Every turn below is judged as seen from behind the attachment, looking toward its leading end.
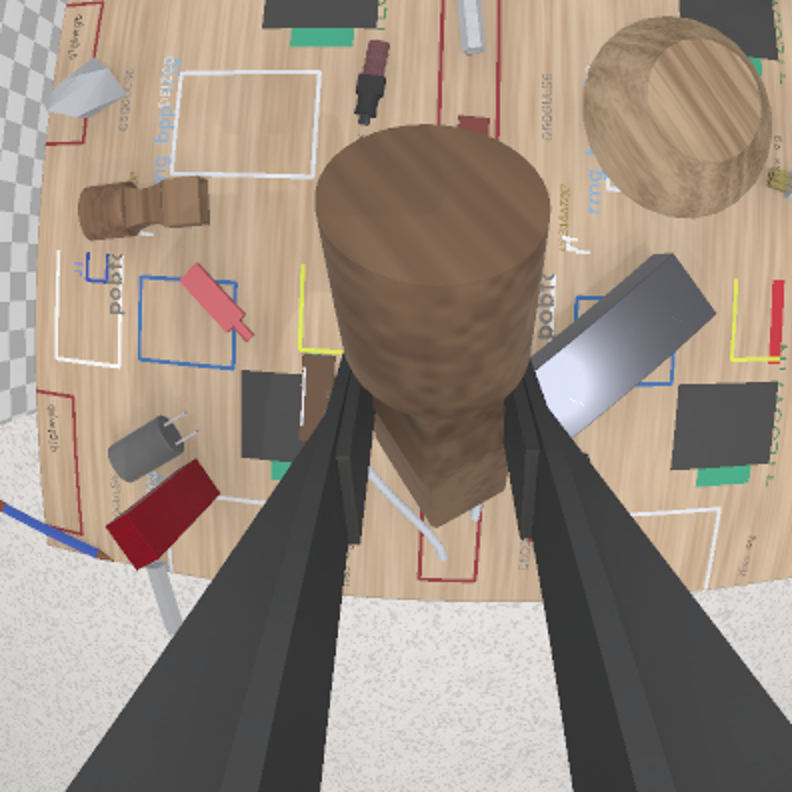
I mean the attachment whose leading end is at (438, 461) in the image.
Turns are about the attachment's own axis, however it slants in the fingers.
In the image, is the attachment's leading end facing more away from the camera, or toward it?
away
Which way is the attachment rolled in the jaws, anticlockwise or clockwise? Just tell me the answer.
anticlockwise
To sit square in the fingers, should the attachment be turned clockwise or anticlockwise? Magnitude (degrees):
29° clockwise
